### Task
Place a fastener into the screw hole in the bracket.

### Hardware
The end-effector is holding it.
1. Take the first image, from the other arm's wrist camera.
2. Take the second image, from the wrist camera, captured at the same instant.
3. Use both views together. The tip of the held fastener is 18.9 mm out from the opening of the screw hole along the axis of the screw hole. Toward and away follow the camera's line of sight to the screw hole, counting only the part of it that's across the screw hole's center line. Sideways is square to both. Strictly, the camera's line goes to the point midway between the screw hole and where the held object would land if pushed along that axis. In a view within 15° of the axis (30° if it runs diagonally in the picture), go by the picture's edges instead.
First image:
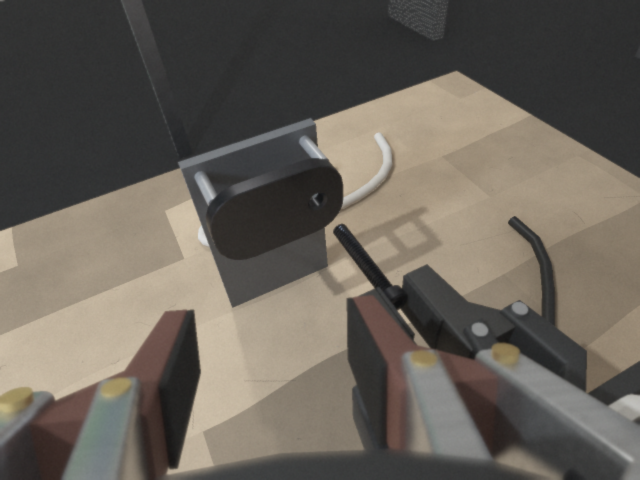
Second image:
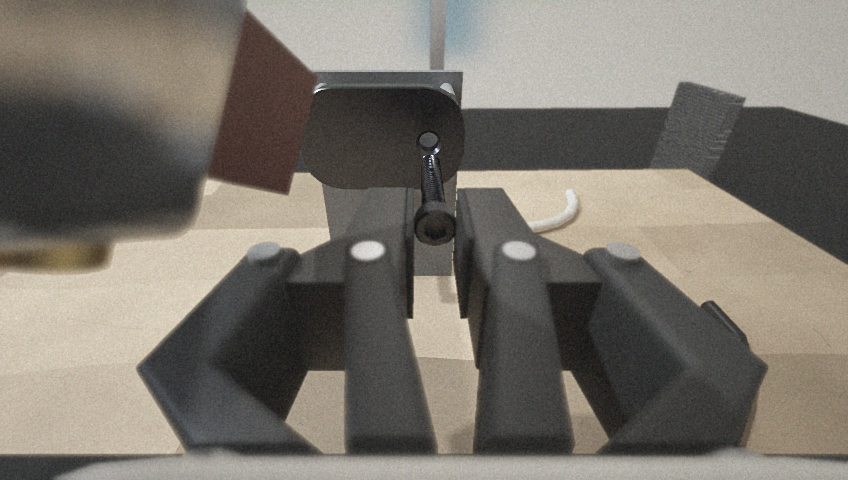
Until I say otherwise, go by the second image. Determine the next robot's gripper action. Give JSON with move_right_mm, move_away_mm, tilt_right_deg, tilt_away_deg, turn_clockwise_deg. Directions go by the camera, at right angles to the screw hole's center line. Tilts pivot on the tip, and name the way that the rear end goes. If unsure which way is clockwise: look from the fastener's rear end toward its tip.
{"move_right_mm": -0.1, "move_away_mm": 0.0, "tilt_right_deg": 0, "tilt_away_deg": 0, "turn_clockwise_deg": 0}
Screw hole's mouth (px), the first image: [317, 201]
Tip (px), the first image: [339, 229]
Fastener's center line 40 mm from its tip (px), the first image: [395, 302]
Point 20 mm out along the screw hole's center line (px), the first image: [340, 231]
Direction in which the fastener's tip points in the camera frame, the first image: [-0.45, -0.63, 0.63]
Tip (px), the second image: [430, 162]
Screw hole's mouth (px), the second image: [428, 143]
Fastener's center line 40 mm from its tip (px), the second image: [435, 227]
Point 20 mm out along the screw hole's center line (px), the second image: [430, 163]
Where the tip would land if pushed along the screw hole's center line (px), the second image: [429, 143]
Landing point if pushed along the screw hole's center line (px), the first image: [318, 201]
